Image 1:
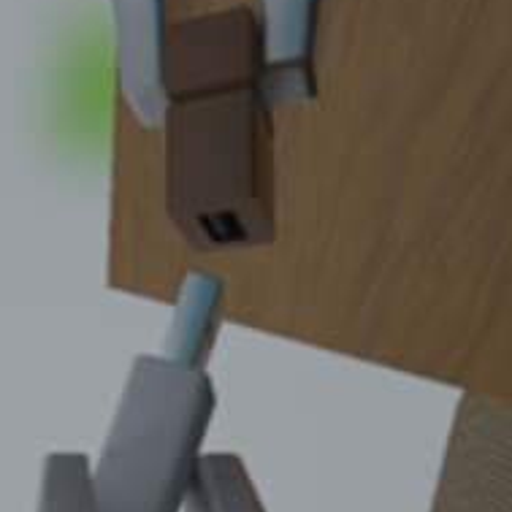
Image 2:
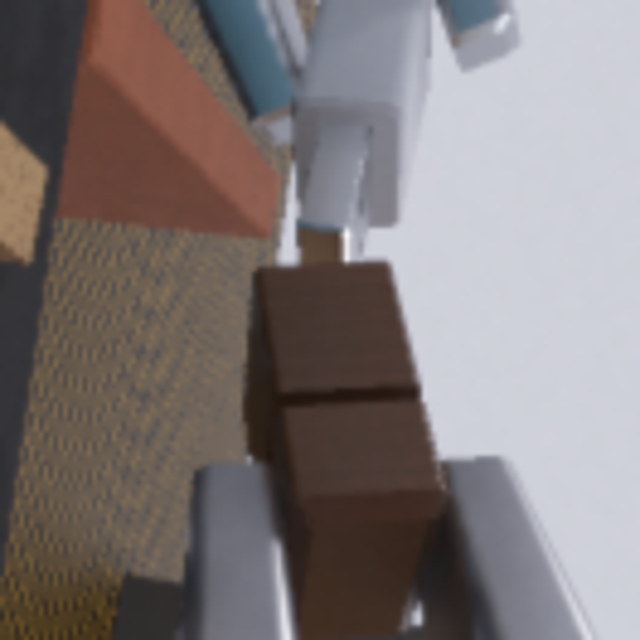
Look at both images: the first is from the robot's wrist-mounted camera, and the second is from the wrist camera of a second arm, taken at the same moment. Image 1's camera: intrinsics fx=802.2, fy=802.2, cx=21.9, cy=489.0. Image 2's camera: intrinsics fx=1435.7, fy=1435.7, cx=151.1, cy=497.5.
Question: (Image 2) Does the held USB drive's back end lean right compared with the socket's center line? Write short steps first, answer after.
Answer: Tip at (323, 273)
30 mm back along its center line: (380, 30)
If it were straight, that would be at (279, 59)
The difference has a component of 102.9 px right
At about 10.38 px/mm, that's 102.9 / 10.38 = 9.9 mm
Its back end leans asin(9.9 / 30) = 19° that way, so its tip points left
So: Yes
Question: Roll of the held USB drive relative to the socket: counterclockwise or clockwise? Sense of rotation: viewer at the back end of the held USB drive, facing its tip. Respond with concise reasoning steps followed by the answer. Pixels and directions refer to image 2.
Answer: Across its tip, its midline runs from (297, 270) to (349, 276)
Matched to the socket, that would run from (297, 268) to (348, 278)
So it's rolled about 7° clockwise
So: Clockwise
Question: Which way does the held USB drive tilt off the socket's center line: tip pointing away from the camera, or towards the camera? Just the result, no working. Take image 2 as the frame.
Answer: Away
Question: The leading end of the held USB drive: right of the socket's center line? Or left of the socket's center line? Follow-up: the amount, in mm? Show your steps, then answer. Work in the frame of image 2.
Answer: Tip at (323, 273), socket at (313, 343)
Gap along the axis ≈ 8.0 mm
Pushed straight in, it lands at (337, 341)
Its miss has a component of 24.1 px right
Scale that way ≈ 12.09 px/mm
Offset = 24.1 / 12.09 = 2.0 mm
So: Right, 2.0 mm
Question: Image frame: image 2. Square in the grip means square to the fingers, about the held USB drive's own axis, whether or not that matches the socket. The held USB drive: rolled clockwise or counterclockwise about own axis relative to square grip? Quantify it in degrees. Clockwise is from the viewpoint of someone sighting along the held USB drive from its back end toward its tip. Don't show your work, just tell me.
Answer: Counterclockwise, 18 degrees
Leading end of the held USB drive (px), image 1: (208, 290)
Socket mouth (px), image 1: (223, 228)
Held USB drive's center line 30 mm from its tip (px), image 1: (134, 505)
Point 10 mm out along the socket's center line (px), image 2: (297, 259)
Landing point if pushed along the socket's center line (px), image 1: (207, 230)
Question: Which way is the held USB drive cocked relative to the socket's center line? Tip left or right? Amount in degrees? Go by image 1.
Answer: Right, 19 degrees
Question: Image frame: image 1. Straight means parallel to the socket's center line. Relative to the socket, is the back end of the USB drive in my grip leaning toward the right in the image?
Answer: No
